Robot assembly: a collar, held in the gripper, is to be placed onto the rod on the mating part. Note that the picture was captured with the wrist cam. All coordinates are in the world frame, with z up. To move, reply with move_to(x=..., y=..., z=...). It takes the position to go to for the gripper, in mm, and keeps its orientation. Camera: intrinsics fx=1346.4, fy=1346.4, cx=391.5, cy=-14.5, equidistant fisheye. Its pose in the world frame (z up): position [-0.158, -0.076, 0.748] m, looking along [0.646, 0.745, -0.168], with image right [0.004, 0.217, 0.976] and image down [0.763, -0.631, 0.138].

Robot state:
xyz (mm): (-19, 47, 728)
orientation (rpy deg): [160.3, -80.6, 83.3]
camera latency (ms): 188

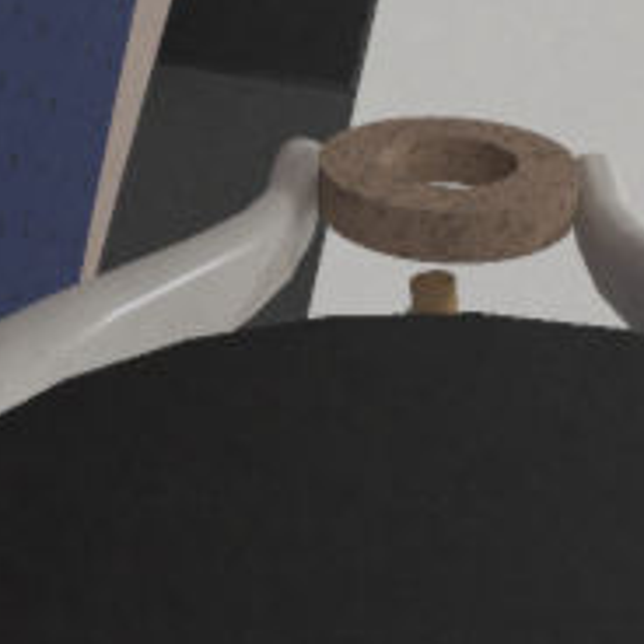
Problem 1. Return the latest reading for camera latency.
188 ms

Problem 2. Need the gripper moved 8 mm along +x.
move_to(x=-11, y=47, z=728)

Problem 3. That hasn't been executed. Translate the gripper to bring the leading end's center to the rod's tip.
move_to(x=-5, y=46, z=727)
